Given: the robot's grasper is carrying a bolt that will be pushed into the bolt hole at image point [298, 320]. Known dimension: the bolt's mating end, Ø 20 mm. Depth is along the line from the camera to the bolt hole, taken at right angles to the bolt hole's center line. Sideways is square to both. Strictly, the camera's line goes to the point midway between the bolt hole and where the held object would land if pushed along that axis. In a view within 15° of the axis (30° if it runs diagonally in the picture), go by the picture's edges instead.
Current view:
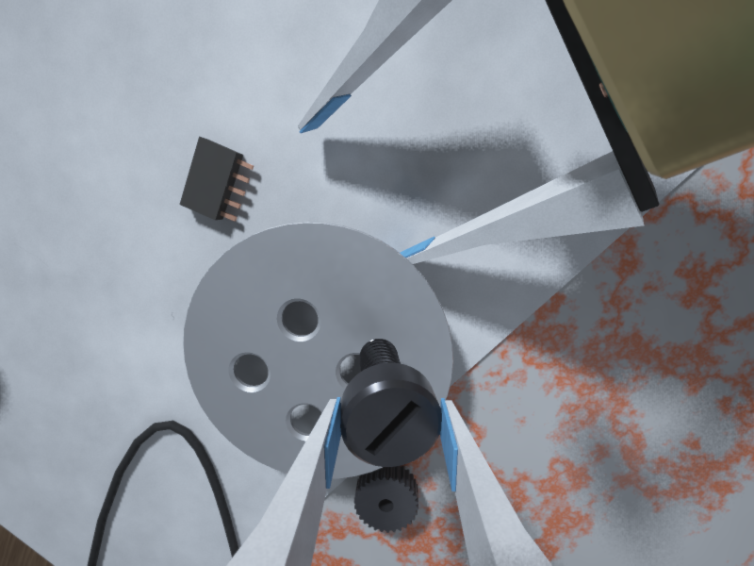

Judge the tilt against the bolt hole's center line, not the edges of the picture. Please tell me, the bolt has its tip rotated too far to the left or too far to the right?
Too far to the left.
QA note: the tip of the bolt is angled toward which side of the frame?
Left
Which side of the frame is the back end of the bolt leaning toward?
Right
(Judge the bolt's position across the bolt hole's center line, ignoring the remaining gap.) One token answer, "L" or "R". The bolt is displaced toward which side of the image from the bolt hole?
R
